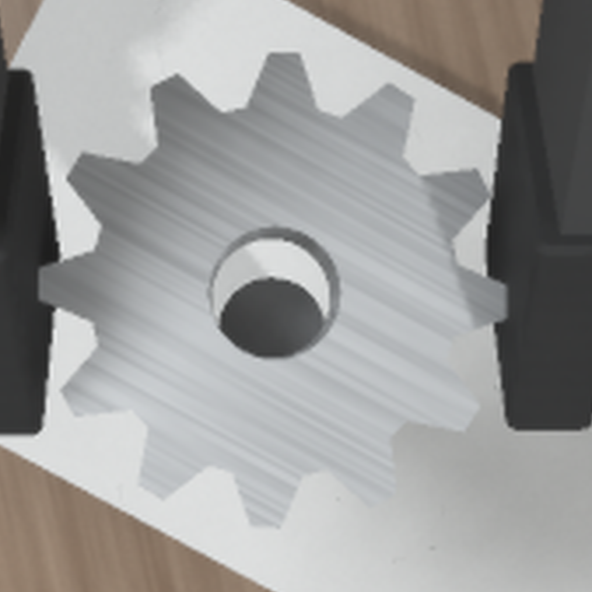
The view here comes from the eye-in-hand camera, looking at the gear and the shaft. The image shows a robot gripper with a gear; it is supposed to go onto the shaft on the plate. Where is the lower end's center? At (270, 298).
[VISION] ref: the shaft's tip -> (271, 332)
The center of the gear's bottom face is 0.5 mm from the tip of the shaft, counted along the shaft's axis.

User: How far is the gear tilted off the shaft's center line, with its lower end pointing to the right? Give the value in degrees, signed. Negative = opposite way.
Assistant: -1

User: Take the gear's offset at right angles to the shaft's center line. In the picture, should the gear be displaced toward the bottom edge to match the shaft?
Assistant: Yes

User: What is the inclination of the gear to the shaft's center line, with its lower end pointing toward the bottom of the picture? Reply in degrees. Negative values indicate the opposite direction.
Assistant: 0

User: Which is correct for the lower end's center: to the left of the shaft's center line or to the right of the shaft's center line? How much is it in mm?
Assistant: 0 mm

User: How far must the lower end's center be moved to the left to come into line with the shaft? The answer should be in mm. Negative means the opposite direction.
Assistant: 0

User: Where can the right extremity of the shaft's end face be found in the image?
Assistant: (325, 332)

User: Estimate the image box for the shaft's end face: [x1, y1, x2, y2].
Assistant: [218, 277, 325, 385]

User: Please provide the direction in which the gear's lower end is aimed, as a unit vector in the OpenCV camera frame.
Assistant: [-0.02, -0.09, 1.00]

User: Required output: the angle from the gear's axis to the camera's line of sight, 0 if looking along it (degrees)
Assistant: 2 deg

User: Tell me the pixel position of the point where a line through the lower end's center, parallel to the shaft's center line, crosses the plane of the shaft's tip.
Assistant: (270, 299)

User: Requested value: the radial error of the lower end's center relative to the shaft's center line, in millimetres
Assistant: 3 mm
